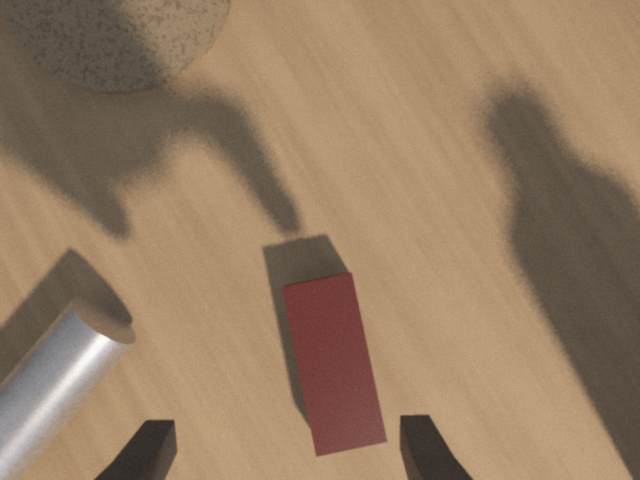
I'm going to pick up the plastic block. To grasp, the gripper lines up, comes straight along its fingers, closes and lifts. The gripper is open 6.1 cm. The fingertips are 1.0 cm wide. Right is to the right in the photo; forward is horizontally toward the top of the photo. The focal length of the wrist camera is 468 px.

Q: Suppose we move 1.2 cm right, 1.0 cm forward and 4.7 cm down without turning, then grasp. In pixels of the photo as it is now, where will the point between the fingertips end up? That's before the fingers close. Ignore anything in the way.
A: (330, 361)

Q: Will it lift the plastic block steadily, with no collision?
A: No.

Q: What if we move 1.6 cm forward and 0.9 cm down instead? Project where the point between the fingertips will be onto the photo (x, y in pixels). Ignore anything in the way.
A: (288, 369)

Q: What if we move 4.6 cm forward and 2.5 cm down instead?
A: (294, 264)

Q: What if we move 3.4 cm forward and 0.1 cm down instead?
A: (288, 307)

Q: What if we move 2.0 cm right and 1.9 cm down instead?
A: (356, 412)

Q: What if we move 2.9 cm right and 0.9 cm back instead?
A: (392, 469)

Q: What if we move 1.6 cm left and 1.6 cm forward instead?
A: (230, 374)
